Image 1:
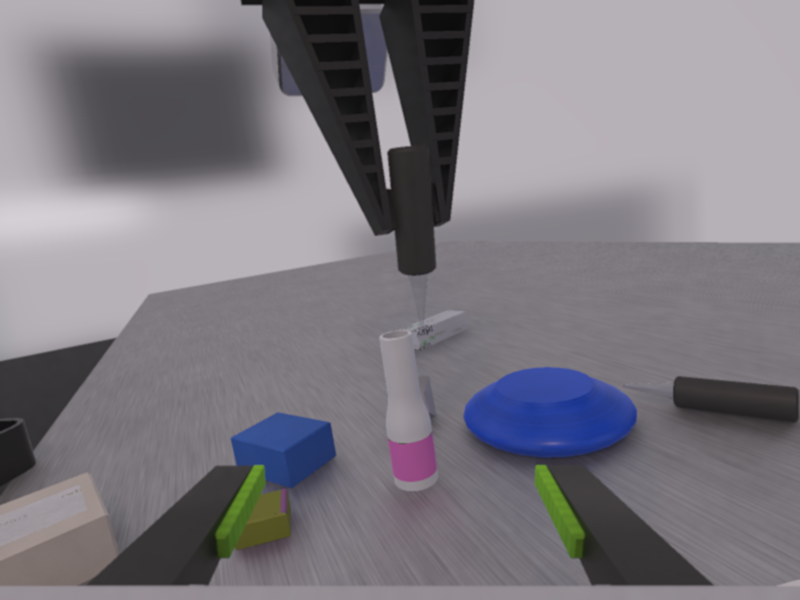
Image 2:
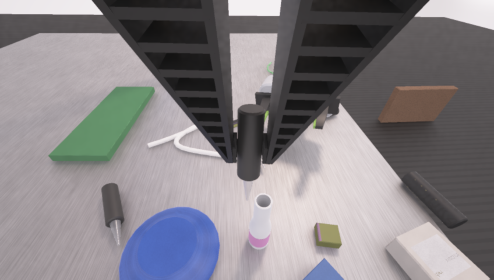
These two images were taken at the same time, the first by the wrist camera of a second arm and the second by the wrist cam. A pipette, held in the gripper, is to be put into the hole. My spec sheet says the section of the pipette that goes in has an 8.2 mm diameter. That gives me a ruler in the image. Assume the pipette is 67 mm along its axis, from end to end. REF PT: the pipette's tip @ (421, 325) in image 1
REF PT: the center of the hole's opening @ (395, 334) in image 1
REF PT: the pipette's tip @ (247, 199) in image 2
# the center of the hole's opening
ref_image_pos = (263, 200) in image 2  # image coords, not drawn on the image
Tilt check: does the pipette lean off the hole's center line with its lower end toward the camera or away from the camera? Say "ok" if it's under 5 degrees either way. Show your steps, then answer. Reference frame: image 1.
If it were straight, the pipette would be seen about 76° from end-on
It's seen about 66° from end-on
Its top leans 76 - 66 = 10° toward the camera, so its lower end points away from the camera
Final answer: Away
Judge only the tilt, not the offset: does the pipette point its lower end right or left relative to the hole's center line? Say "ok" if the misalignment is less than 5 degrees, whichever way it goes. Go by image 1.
ok
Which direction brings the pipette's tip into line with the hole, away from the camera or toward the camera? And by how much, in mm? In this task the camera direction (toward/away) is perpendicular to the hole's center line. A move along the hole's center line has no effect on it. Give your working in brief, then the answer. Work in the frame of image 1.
Image 1: lower end at (421, 325), hole at (395, 334)
Image 2: lower end at (247, 199), hole at (263, 200)
Let g be the gap along the axis, d the offset away from image 1's camera, and s the offset to the right in image 1
s ≈ 10.6 mm
In image 1 it looks 2.2 mm out along the axis: 0.97 g + 0.25 d - 0.01 s = 2.2
In image 2 it looks -1.2 mm out along the axis: 0.54 g - 0.83 d + 0.12 s = -1.2
Solving: g = 1.4 mm, d = 3.9 mm
Final answer: Toward, 3.9 mm
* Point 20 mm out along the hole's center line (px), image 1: (387, 283)
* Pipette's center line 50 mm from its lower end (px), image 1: (411, 195)
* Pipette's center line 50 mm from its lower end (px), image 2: (250, 136)
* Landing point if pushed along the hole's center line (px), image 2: (247, 200)
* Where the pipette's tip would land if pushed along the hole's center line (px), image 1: (422, 328)
